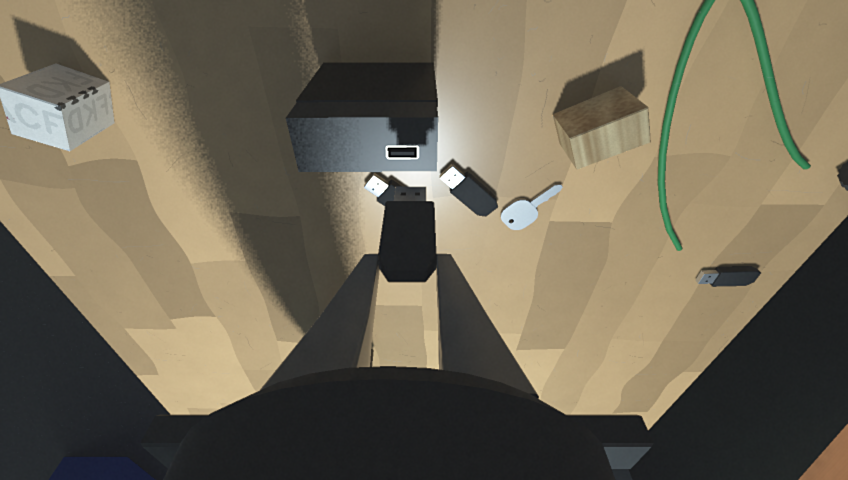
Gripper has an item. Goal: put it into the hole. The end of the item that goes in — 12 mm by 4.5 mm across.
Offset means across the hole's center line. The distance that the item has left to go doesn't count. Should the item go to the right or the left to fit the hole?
It should go to the left.
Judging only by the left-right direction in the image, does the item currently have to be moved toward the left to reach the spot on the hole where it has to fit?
Yes
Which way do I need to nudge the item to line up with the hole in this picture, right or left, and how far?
Left, 4 mm
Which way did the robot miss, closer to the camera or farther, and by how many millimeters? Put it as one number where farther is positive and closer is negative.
+6 mm
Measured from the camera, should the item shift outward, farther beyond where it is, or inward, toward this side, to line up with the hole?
Inward
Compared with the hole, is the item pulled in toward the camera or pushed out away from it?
Pushed out
